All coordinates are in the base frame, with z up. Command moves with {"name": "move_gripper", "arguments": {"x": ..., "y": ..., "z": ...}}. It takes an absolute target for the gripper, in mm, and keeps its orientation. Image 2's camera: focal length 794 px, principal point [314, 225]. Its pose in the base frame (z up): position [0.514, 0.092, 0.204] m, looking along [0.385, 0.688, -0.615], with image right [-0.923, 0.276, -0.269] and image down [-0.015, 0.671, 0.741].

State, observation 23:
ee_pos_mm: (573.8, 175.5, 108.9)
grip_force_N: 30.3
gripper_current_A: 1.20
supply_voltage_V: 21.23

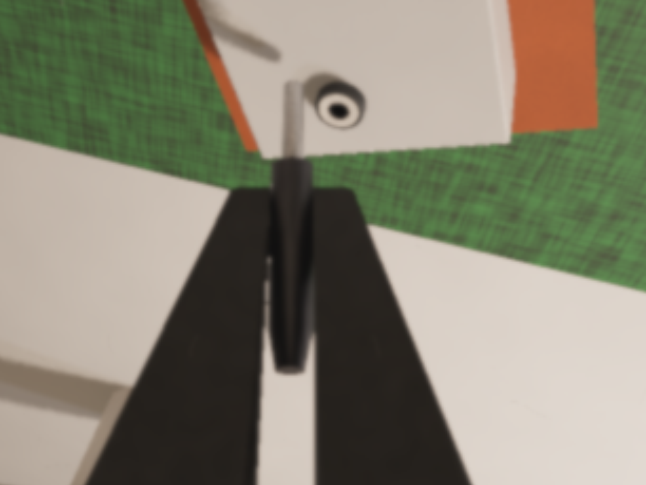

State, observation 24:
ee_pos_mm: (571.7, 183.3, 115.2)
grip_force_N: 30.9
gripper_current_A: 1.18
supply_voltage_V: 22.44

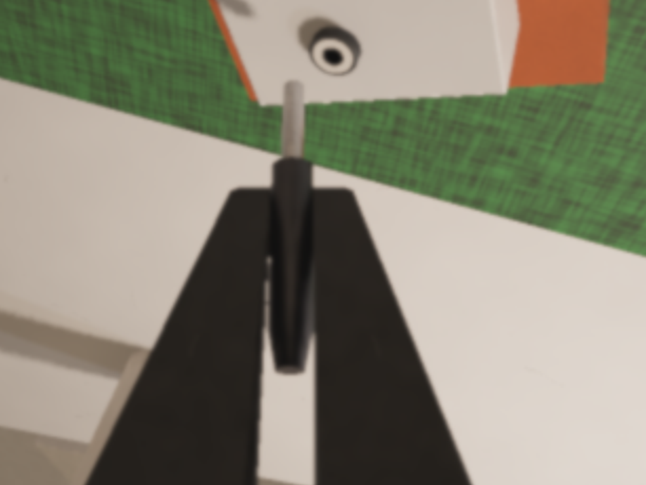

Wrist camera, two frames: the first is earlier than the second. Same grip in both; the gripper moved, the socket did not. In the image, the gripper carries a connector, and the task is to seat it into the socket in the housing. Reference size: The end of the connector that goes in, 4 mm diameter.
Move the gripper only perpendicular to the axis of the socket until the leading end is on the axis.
{"name": "move_gripper", "arguments": {"x": 566.0, "y": 183.4, "z": 115.2}}

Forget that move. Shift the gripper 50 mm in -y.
{"name": "move_gripper", "arguments": {"x": 571.7, "y": 133.3, "z": 115.2}}

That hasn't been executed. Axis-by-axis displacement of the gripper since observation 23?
(-2.1, 7.8, 6.3)
